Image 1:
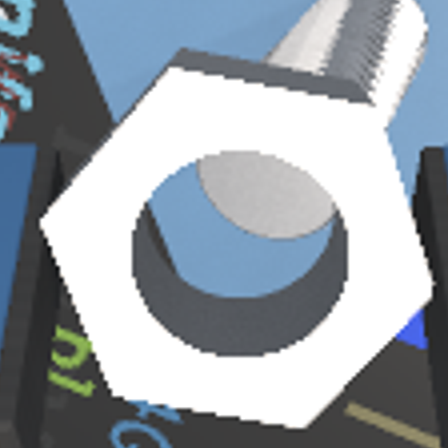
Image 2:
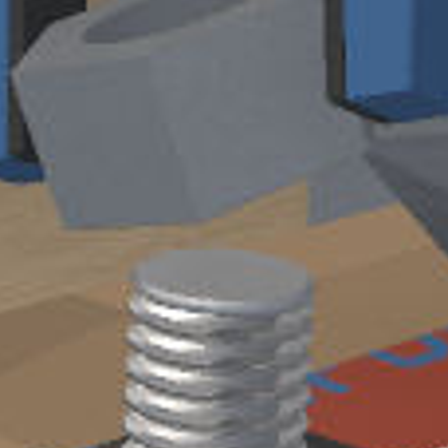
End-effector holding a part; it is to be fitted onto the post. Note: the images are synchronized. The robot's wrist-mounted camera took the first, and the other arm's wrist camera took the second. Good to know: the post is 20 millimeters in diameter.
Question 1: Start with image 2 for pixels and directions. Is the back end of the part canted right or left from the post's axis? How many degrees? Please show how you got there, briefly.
Leading end at (228, 163)
10 mm back along its center line: (198, 71)
If it were straight, that would be at (233, 67)
The difference has a component of 34.8 px left
At about 9.86 px/mm, that's 34.8 / 9.86 = 3.5 mm
Its back end leans asin(3.5 / 10) = 20° that way, so its leading end points right
Final answer: 20° left
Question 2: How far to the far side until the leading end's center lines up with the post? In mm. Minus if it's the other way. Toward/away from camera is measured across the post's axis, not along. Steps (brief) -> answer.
Image 2: leading end at (228, 163), post at (223, 273)
Image 1: leading end at (240, 209), post at (270, 169)
Let g be the gap along the axis, d the offset away from image 2's camera, and s the offset to the right in image 2
s ≈ -0.1 mm
In image 2 it looks 11.2 mm out along the axis: 0.96 g + 0.3 d = 11.2
In image 1 it looks -0.1 mm across the axis (right is positive): 0.87 d - 0.49 s = -0.1
Solving: g = 11.7 mm, d = -0.2 mm
Final answer: 0.2
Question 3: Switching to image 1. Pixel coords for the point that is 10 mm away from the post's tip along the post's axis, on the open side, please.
(244, 204)
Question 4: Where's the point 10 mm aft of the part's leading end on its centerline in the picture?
(240, 235)
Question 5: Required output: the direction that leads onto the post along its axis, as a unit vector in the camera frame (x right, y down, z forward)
[0.30, -0.43, 0.85]
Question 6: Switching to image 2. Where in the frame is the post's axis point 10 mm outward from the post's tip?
(228, 179)
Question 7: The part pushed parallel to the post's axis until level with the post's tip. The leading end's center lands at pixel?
(222, 274)
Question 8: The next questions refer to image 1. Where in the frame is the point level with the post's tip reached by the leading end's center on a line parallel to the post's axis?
(270, 168)
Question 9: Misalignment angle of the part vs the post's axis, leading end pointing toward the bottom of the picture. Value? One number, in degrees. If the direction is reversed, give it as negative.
11
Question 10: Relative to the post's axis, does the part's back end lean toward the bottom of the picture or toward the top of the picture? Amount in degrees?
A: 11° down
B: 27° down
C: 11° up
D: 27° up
C
